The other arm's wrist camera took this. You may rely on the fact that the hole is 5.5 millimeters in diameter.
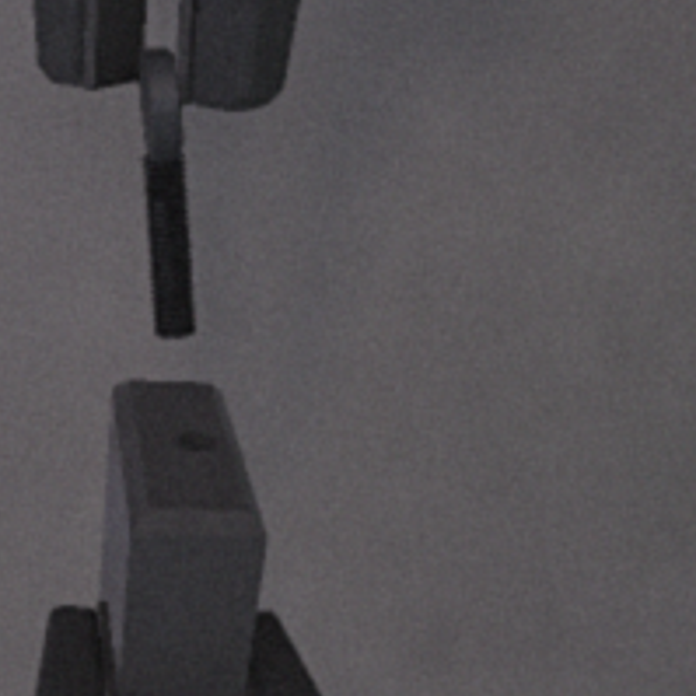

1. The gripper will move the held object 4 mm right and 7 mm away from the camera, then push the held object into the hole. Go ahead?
No. Tilt the held object's back end 8 deg right and 4 deg towards the camera, pivoting on its tip. Then make that move, and push it straight in.
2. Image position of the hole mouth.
[196, 441]
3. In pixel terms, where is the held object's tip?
[174, 333]
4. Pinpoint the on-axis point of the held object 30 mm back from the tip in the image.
[157, 71]
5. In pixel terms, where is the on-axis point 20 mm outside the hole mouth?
[210, 292]
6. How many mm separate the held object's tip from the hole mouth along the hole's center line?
17 mm
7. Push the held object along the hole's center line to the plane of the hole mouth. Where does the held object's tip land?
[163, 465]
